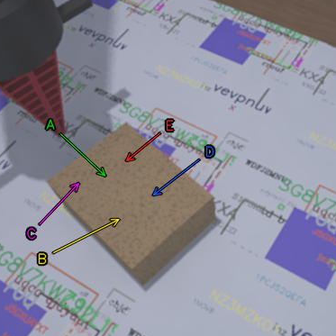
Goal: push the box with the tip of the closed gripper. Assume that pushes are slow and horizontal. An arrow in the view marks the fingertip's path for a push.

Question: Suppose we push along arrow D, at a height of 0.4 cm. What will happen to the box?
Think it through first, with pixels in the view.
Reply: The push goes from [199, 159] to [153, 194].
In the view, it goes mostly left.
The center of mass is at [134, 200]. Projected to the push's height, it's at [137, 209].
The push's line passes through the center of mass.
Pushing left, through the center of mass, slides it with almost no turn.
Answer: It slides along with almost no turn.
